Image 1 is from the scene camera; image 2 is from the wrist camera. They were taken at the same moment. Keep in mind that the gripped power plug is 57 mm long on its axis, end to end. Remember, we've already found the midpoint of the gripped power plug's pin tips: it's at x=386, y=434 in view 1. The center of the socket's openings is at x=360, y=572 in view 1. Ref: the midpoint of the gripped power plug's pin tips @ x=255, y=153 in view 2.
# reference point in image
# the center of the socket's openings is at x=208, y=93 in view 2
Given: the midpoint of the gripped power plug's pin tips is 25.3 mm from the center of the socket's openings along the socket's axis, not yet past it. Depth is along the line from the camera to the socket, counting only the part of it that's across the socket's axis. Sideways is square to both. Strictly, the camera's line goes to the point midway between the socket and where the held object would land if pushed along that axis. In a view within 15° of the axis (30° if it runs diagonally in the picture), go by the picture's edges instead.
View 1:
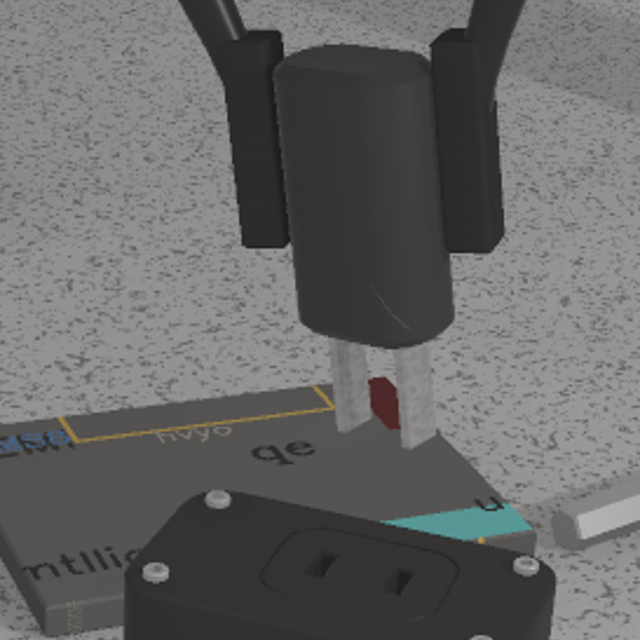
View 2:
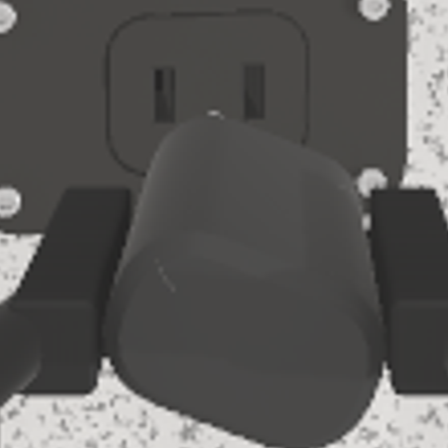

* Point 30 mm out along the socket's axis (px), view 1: x=373, y=399
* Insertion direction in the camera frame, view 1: [-0.07, 0.88, 0.47]
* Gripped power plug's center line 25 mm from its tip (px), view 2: x=251, y=221
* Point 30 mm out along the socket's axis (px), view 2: x=236, y=156
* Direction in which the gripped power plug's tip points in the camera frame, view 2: [0.00, -0.17, 0.99]
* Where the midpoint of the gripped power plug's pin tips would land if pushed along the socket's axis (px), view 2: x=228, y=101
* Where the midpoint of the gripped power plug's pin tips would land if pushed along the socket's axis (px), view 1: x=375, y=580

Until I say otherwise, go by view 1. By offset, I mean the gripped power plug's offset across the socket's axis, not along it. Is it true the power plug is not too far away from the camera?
Yes

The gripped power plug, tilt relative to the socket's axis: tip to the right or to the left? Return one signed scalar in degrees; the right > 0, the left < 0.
9

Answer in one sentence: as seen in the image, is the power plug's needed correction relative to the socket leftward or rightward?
Its needed correction is leftward.

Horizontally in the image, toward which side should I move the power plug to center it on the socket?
The left.

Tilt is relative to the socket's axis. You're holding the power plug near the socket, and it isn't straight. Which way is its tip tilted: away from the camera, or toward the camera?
toward

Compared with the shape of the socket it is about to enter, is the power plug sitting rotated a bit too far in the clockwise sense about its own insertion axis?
Yes

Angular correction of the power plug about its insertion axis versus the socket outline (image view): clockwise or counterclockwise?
counterclockwise

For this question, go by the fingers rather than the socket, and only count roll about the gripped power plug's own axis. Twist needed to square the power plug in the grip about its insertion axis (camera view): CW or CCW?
CCW

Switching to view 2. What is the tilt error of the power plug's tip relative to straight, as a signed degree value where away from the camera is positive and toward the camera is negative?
+4°

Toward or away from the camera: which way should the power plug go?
Toward the camera

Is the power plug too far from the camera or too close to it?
Too far from the camera, by 2 mm.
